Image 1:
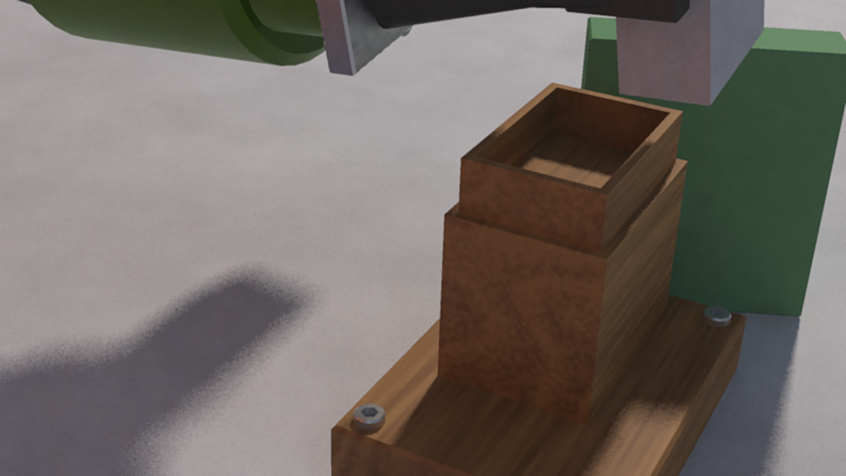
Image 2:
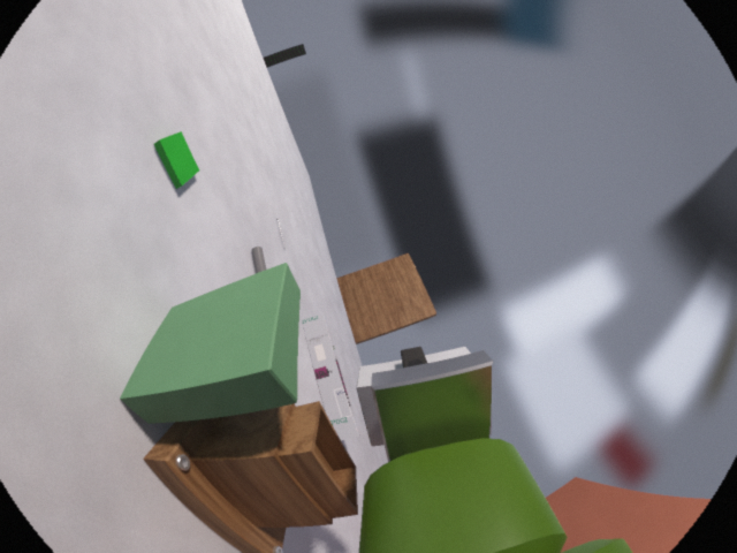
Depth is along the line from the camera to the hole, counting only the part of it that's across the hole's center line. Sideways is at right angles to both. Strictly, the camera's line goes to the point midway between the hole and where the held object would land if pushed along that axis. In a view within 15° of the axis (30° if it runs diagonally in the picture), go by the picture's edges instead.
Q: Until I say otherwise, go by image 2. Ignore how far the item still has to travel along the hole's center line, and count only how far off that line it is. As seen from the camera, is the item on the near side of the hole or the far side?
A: far
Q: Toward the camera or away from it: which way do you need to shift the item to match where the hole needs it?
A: Toward
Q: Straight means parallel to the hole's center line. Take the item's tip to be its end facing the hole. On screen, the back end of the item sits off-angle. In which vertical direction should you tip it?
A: Up
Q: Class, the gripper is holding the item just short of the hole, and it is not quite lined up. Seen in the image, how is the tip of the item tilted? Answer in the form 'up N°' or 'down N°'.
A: up 10°
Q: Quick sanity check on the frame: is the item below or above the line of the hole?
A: Above
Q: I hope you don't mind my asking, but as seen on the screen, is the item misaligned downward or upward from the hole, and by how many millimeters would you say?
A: Upward, 19 mm
